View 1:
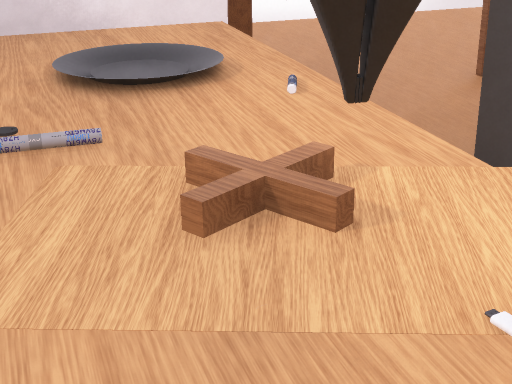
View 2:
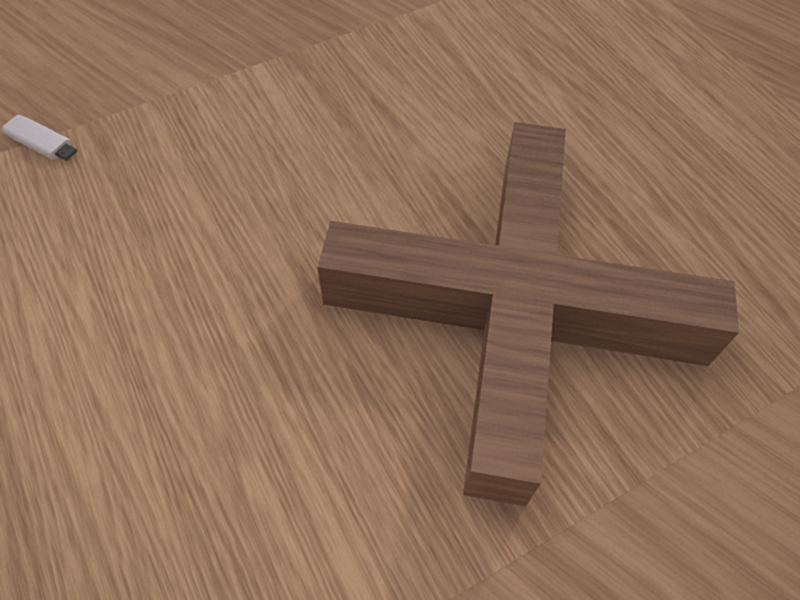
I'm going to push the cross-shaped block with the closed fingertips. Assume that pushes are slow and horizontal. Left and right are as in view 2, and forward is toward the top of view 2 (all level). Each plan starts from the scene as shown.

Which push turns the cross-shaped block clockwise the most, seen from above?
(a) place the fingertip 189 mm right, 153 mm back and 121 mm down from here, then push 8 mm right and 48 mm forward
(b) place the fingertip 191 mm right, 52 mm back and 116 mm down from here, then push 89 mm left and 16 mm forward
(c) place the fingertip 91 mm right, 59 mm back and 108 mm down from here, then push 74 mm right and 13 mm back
(c)

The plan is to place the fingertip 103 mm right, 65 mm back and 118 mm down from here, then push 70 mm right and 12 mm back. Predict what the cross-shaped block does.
It slides, and turns clockwise by about 35° (seen from above).

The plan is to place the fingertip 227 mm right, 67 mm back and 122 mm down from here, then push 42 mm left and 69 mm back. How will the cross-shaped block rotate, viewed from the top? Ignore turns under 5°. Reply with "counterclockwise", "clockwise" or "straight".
clockwise

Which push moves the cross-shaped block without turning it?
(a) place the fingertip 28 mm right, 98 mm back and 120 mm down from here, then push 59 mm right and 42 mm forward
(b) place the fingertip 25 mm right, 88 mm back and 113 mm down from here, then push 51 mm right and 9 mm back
(b)

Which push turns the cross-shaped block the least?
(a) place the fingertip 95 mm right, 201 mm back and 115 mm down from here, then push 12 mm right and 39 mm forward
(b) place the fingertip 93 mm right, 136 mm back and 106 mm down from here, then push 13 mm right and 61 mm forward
(a)

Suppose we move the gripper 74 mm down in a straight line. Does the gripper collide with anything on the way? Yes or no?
No

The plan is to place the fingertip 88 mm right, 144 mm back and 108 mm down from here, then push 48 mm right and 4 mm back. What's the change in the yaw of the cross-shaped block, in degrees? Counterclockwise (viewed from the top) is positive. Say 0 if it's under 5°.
22

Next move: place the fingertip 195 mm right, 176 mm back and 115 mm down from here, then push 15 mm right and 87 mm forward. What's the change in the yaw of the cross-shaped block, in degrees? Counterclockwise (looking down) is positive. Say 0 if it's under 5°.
26

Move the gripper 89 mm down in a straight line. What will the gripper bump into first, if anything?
Nothing

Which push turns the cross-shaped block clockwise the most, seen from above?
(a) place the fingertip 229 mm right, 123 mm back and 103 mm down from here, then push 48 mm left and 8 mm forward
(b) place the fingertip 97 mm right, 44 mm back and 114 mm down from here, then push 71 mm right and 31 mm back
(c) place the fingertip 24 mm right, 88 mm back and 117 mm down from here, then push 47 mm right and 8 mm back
(b)

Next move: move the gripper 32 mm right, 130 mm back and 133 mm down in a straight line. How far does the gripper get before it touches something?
About 181 mm
